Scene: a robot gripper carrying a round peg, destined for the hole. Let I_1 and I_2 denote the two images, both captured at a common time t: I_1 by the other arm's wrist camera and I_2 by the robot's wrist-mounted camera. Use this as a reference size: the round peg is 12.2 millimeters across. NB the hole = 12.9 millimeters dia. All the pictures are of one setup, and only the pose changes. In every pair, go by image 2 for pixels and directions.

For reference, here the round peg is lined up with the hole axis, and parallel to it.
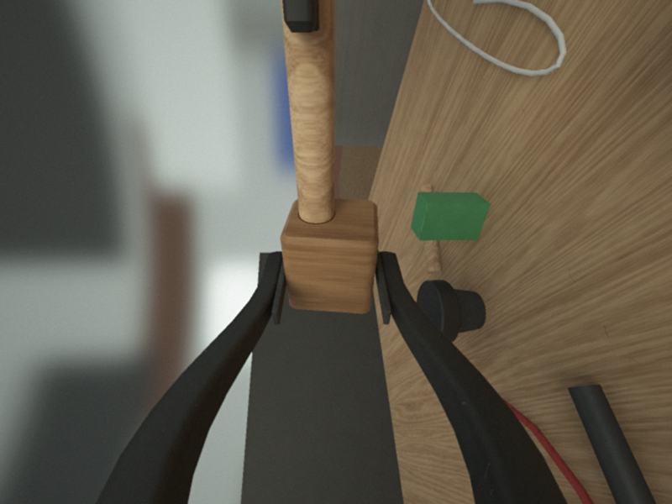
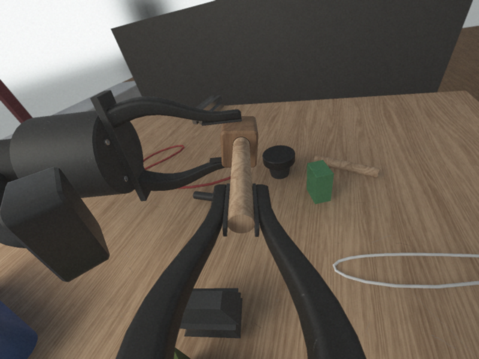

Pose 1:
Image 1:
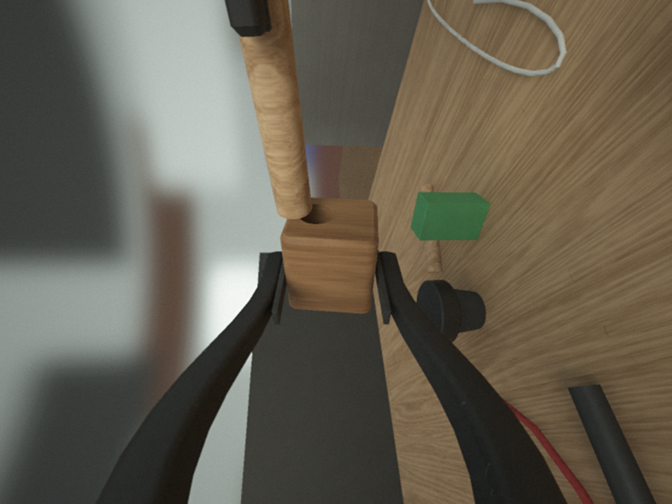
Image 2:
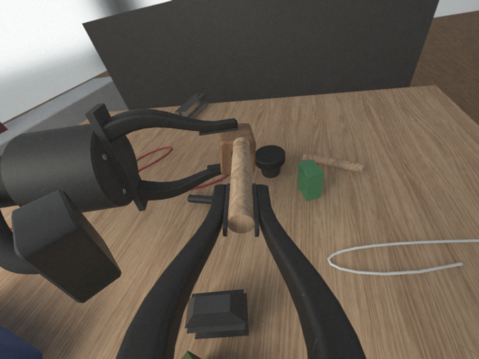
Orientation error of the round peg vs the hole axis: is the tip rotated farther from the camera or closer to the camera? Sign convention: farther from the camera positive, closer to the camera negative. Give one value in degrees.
3

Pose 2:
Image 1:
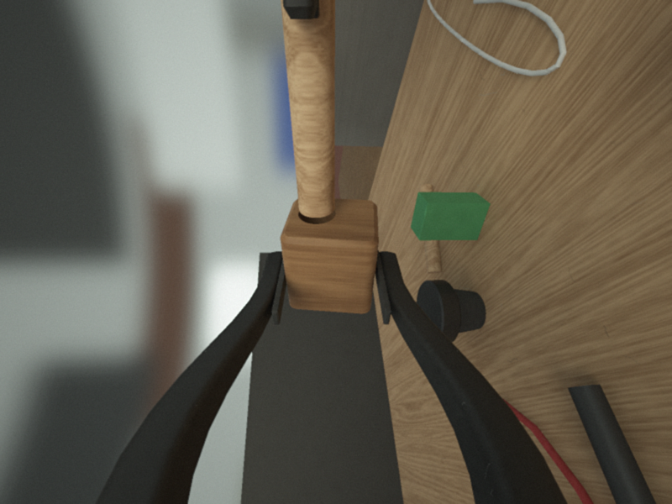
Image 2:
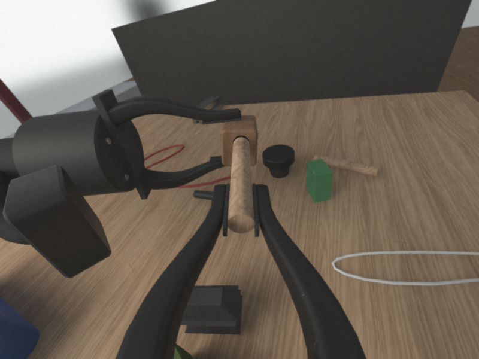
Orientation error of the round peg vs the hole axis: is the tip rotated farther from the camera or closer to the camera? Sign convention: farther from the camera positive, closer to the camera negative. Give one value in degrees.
0

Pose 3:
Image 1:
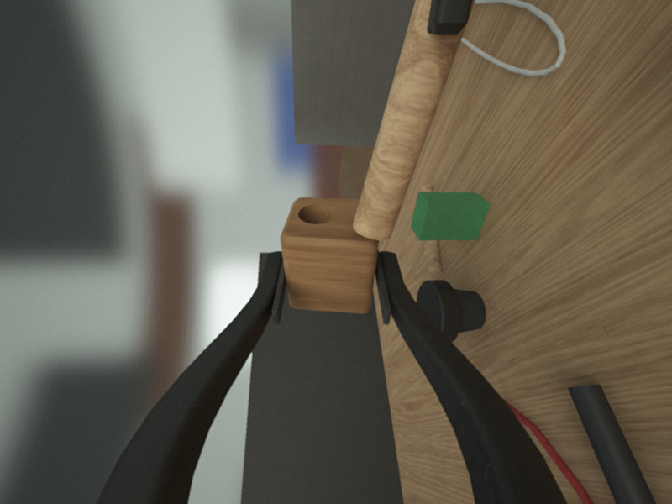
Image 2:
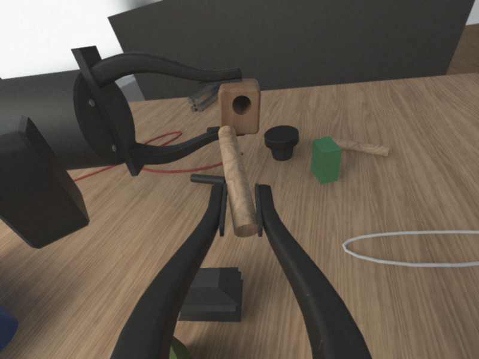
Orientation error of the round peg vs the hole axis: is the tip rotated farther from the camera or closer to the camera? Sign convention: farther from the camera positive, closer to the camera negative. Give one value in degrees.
-11

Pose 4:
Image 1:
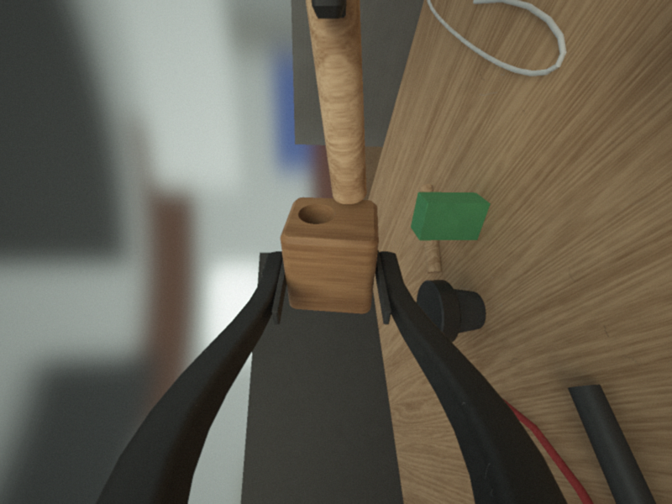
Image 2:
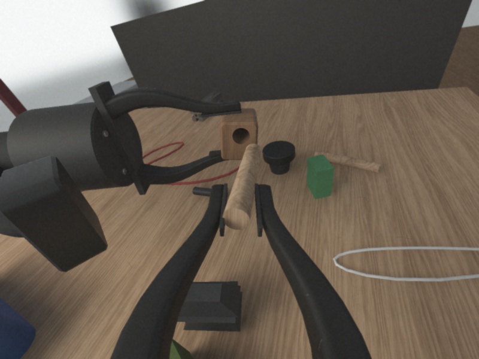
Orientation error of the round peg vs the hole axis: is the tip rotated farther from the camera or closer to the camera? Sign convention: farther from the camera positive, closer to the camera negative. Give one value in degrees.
6
